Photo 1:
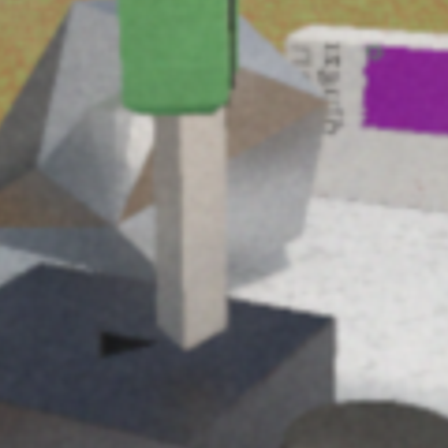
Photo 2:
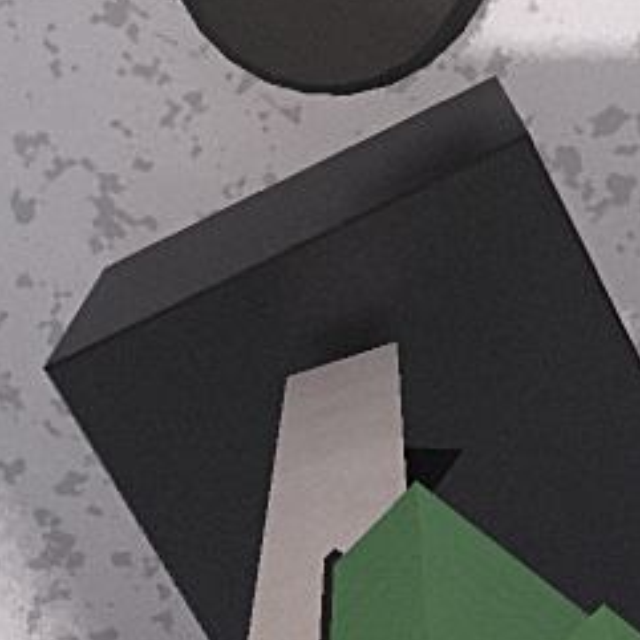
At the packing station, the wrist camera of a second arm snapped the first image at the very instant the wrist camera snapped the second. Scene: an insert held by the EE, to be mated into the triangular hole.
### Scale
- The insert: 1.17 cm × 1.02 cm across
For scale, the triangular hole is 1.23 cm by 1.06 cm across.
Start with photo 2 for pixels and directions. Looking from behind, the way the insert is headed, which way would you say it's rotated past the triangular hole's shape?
Counterclockwise.
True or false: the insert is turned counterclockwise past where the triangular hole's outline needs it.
True
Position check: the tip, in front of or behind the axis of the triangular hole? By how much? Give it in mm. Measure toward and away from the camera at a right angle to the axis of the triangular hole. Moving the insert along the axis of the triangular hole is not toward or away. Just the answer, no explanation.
in front, 13.2 mm
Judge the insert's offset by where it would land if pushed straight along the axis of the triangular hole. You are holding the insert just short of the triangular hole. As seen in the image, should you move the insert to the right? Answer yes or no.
Yes
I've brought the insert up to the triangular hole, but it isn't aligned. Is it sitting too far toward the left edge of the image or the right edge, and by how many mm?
The left edge, 5.2 mm
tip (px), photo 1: (189, 336)
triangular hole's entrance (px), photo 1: (120, 343)
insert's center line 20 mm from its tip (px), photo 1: (187, 224)
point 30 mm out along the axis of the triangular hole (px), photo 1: (115, 178)
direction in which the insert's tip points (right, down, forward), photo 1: [0.04, 0.91, 0.42]
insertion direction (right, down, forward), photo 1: [0.04, 0.91, 0.42]
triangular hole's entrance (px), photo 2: (404, 479)
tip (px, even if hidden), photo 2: (352, 386)
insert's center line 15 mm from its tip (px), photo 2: (351, 467)
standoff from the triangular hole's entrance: 4.4 mm
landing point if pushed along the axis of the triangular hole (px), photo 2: (353, 366)
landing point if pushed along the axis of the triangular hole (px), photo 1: (189, 360)
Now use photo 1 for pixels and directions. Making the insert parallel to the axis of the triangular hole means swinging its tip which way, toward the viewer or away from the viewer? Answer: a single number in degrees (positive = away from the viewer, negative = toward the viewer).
0.0
